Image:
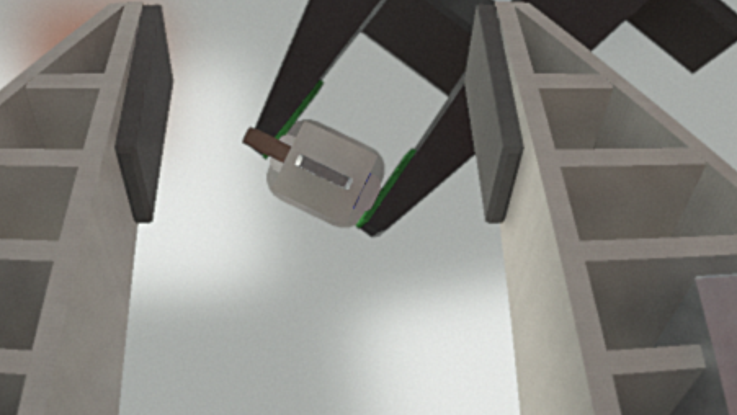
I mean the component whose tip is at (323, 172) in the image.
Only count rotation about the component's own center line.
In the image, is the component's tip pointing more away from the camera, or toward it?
Toward
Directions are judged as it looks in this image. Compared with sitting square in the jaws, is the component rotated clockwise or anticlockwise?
Anticlockwise
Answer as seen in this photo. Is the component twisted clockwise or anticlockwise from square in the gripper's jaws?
Anticlockwise
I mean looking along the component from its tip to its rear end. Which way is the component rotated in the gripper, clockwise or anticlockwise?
Anticlockwise
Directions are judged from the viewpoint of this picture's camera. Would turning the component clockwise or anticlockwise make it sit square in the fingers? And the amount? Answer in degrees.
Clockwise, 10.9°
